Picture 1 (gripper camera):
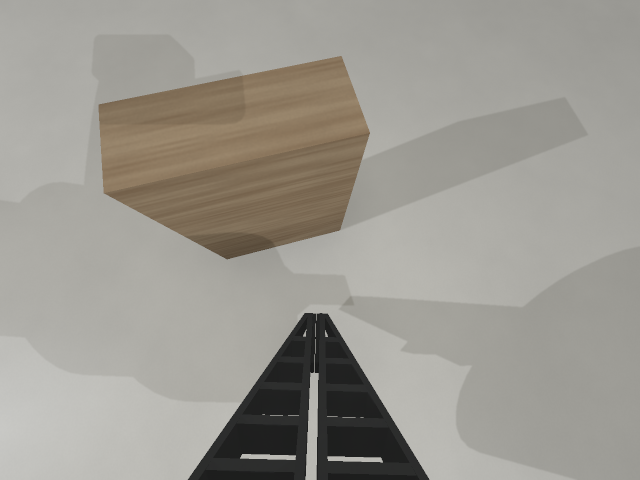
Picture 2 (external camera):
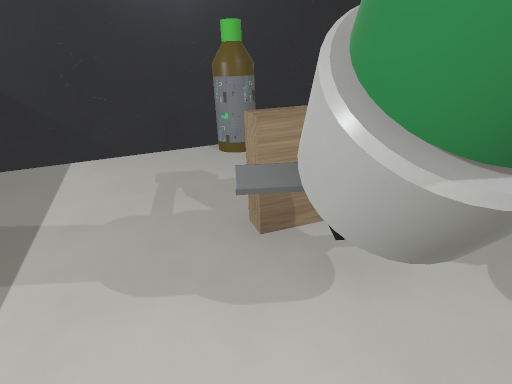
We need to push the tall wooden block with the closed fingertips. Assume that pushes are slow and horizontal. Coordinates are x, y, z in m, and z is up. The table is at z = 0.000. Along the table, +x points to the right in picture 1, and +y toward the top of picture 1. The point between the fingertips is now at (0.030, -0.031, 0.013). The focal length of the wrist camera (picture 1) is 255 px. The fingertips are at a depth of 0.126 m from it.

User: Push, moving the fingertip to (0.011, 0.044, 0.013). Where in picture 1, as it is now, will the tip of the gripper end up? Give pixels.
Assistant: (283, 180)

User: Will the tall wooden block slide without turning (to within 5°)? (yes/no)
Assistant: no

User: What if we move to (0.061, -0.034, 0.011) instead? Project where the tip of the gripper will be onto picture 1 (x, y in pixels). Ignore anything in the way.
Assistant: (378, 323)

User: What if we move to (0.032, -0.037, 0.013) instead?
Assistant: (320, 329)
